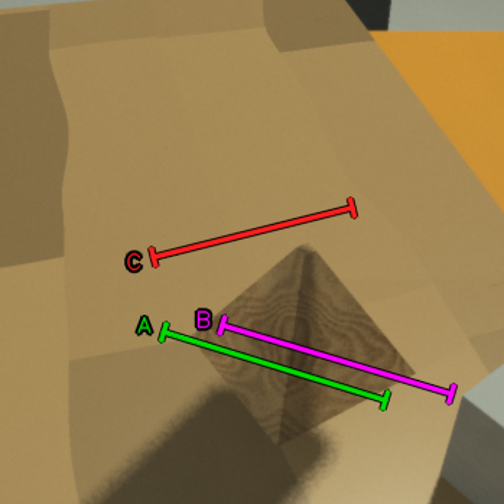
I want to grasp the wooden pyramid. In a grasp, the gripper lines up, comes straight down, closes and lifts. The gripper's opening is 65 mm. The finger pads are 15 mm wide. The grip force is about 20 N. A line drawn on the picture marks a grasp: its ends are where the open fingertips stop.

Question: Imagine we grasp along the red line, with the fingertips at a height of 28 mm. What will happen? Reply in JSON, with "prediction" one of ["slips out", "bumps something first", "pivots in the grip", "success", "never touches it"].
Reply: {"prediction": "never touches it"}
